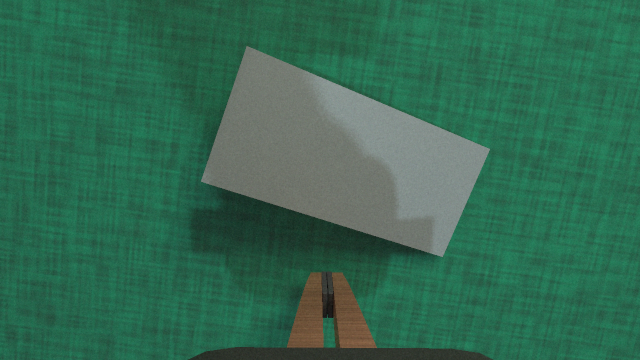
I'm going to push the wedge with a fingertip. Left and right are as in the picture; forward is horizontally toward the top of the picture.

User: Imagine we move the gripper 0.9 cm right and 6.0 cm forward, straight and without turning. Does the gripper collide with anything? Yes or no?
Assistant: Yes
